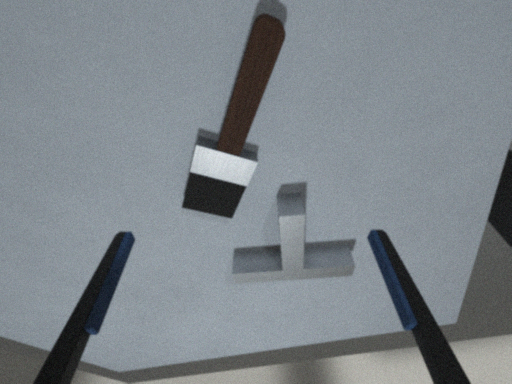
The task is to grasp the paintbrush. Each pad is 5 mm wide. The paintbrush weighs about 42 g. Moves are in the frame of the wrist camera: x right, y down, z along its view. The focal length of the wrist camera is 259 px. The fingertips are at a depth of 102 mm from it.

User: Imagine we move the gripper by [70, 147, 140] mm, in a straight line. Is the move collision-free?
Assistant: Yes

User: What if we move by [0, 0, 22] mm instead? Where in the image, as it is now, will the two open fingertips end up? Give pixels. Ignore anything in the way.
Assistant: [156, 227] and [348, 225]

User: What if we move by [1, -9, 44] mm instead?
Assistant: [172, 205] and [335, 204]

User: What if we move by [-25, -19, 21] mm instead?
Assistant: [101, 187] and [295, 186]

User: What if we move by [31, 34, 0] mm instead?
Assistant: [213, 322] and [446, 319]
